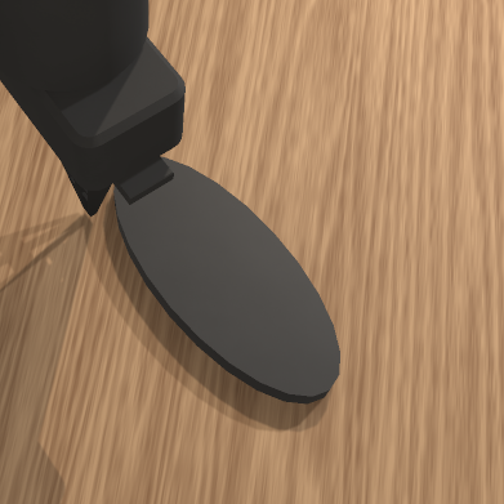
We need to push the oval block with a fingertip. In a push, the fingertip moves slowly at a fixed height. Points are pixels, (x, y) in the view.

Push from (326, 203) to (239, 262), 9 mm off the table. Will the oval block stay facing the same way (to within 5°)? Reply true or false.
true
